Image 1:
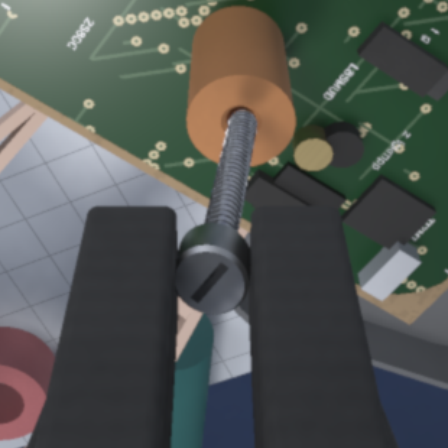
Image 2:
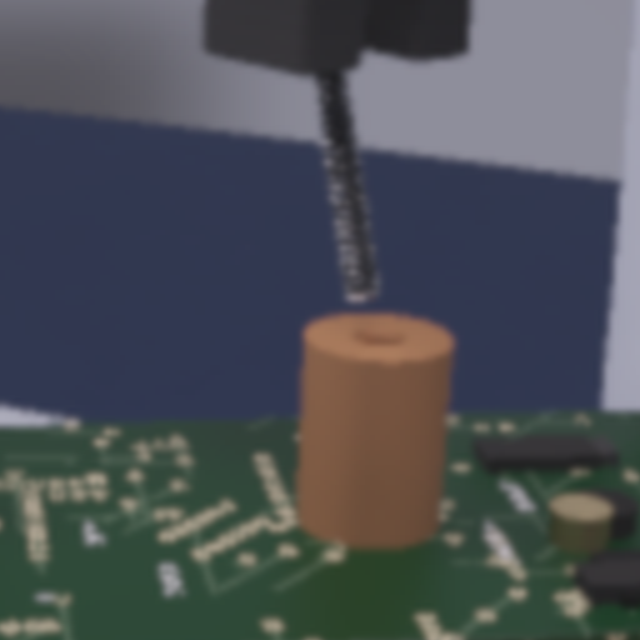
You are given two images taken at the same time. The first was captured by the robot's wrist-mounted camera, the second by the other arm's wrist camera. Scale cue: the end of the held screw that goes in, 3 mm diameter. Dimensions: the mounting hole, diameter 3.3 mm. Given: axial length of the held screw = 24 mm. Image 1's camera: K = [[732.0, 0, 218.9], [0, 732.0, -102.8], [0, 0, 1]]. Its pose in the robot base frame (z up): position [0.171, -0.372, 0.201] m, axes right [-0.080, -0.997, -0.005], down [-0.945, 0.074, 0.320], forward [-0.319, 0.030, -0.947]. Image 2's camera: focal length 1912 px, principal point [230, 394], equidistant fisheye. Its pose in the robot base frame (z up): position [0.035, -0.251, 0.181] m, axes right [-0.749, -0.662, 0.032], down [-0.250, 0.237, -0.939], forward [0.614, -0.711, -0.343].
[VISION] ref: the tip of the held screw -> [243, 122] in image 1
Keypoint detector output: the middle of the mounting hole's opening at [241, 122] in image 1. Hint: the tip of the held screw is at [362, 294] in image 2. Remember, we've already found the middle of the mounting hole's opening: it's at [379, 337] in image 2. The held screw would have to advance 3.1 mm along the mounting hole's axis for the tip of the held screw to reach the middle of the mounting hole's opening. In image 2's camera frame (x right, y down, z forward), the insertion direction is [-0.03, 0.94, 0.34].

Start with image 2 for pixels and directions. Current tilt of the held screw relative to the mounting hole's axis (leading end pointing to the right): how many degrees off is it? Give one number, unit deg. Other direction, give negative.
11

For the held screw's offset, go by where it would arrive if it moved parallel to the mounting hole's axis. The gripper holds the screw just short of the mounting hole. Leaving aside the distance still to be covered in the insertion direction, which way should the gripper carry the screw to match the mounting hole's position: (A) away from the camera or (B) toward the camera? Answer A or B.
B

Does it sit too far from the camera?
Yes.

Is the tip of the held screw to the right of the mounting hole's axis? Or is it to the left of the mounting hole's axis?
Left

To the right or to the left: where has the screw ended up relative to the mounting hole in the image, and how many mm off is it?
To the left, 1.5 mm
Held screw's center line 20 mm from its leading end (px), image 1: [217, 244]
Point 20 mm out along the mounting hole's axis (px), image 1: [246, 267]
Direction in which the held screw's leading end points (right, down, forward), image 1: [0.13, -0.18, 0.97]
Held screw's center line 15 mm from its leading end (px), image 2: [336, 114]
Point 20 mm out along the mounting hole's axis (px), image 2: [393, 93]
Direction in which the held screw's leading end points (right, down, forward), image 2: [0.16, 0.93, 0.33]
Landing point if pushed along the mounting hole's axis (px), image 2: [360, 329]
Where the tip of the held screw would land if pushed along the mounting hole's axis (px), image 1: [242, 105]

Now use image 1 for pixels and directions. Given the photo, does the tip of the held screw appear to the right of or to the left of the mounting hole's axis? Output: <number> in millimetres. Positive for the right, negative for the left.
0.3

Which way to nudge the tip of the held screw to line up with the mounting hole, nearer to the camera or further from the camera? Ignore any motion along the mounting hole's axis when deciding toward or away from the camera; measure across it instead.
Further

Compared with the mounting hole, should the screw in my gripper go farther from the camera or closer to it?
It should go farther from the camera.
